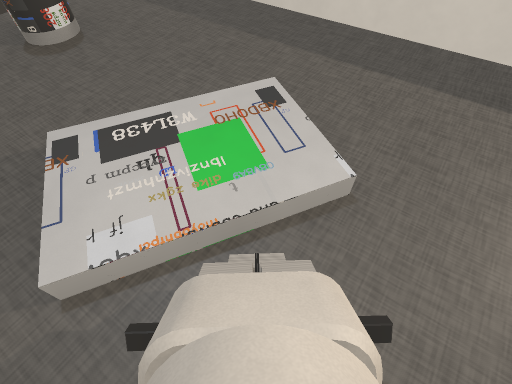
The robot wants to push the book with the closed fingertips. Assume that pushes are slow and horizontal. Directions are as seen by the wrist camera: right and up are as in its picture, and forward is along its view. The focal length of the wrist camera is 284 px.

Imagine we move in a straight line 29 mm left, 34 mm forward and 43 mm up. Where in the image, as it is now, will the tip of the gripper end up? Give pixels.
(214, 195)

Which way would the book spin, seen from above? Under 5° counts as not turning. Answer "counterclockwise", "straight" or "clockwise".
straight

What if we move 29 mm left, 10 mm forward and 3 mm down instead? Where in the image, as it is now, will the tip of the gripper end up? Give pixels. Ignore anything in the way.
(208, 273)

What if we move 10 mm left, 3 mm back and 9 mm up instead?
(240, 256)

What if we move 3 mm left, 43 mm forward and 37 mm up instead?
(252, 203)
